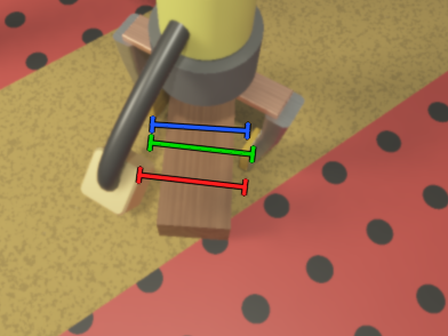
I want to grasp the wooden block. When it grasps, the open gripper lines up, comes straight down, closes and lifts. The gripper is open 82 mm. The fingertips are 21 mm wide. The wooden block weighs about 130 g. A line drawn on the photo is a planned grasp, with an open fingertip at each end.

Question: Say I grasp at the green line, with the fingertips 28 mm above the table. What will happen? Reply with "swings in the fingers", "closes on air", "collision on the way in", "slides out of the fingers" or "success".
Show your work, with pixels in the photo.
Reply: Open fingertips: (150, 142) and (252, 154)
Way in: clear.
The fingers overlap it by 4 mm from their tips.
Width at the pads: 55 mm
Once gripped, the pads press on it head-on.
Weight: about 130 g
Center of mass: (198, 159), 4 mm horizontally from the middle of where it's gripped
The pads can hold that.
Answer: success
